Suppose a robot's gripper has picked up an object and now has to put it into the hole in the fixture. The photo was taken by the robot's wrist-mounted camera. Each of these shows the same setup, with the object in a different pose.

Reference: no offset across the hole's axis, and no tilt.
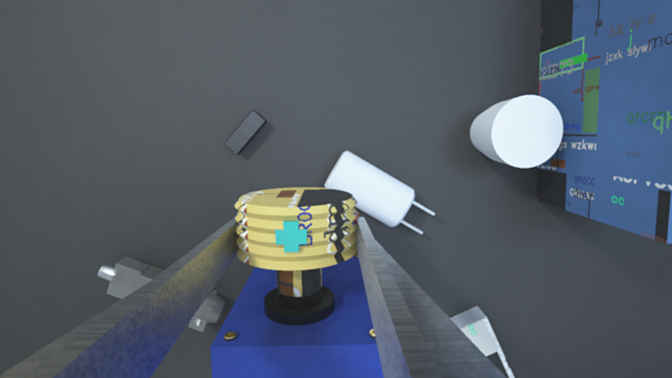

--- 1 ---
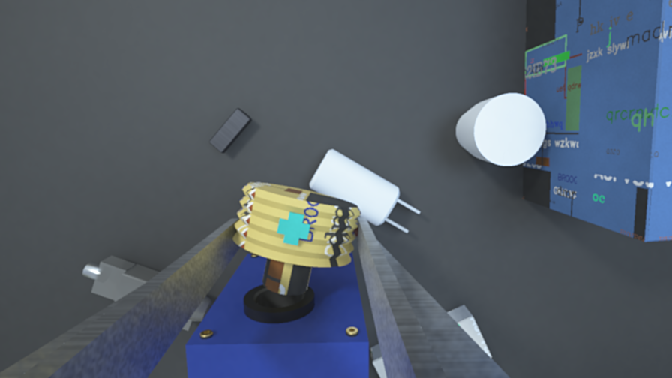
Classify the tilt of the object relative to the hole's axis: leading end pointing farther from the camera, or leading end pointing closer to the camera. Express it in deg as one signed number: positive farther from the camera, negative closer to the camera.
-3

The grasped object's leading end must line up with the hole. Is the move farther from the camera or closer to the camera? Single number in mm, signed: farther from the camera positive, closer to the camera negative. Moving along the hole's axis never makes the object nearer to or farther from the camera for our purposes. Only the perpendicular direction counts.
2.3
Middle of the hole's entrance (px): [279, 295]
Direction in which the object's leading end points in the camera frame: [-0.21, 0.97, 0.06]

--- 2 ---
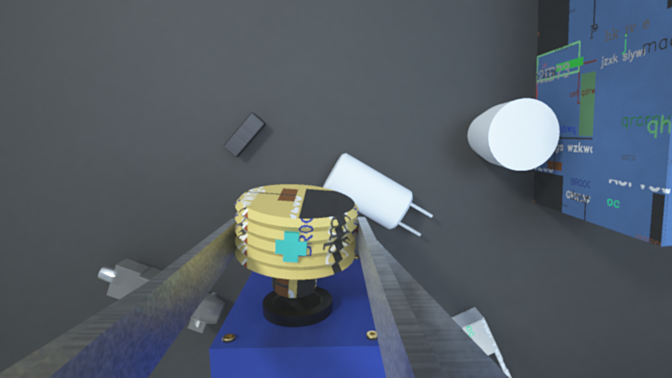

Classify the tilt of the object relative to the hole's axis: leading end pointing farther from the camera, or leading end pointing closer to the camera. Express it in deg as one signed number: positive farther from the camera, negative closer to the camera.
7

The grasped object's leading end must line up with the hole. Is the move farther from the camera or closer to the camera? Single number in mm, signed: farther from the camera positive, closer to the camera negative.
-1.5
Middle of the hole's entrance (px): [297, 299]
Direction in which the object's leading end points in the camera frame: [-0.08, 0.96, 0.26]

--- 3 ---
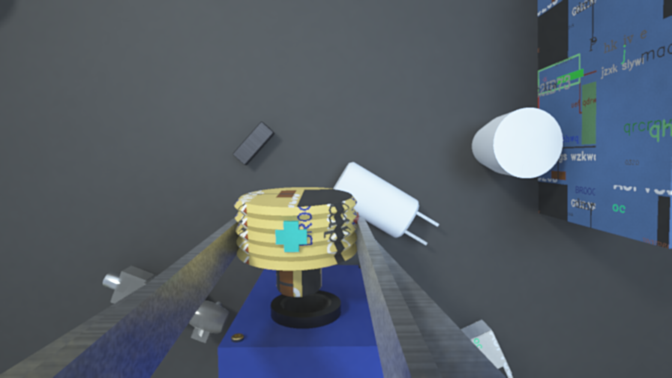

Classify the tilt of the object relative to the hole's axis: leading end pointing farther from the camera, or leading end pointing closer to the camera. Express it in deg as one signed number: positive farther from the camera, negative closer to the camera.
4

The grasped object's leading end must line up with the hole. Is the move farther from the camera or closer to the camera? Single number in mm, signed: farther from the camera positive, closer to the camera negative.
0.4
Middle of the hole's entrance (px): [306, 302]
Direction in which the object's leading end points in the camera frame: [0.01, 0.99, 0.16]

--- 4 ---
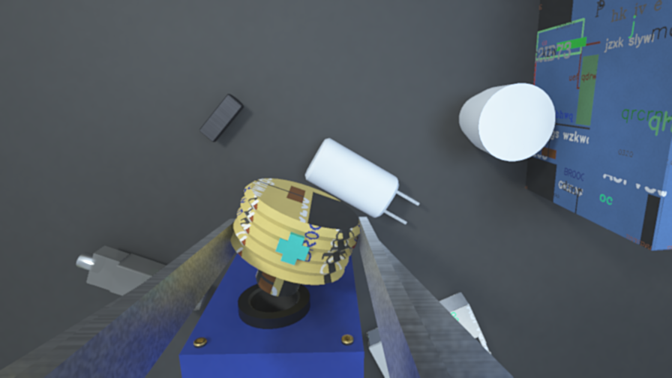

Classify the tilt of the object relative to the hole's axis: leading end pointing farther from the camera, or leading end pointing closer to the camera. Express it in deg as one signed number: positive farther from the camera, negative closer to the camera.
5

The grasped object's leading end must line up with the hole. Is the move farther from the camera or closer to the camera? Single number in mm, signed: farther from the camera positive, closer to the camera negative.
-5.2
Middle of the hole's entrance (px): [274, 297]
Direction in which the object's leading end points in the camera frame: [-0.35, 0.90, 0.25]
